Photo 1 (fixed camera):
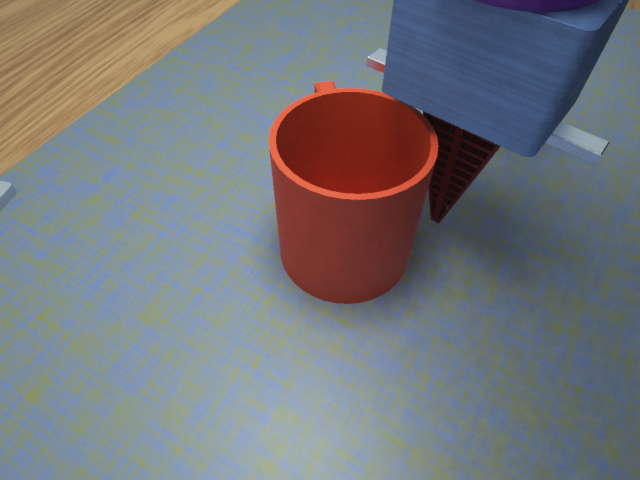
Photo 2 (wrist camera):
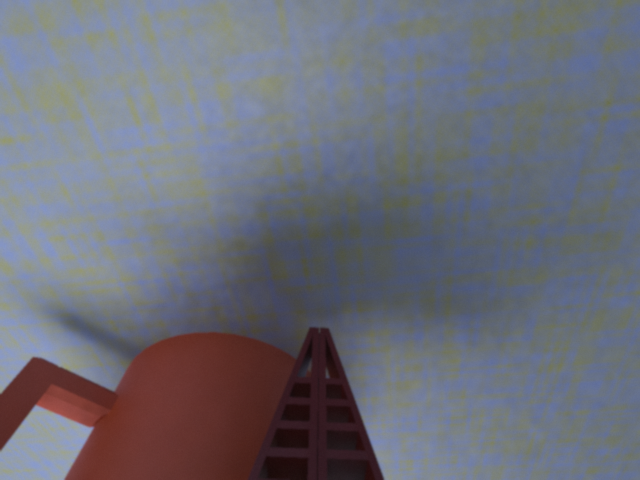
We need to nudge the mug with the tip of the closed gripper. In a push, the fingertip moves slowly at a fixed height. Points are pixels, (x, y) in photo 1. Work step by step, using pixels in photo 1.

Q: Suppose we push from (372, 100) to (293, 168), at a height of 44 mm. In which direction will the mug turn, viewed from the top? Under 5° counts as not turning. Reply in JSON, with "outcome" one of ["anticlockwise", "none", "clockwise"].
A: Center of mass: (345, 201)
Looking along the push, its line passes 38 mm right of the center of mass.
Pushing on the right turns it counterclockwise.
Answer: {"outcome": "anticlockwise"}
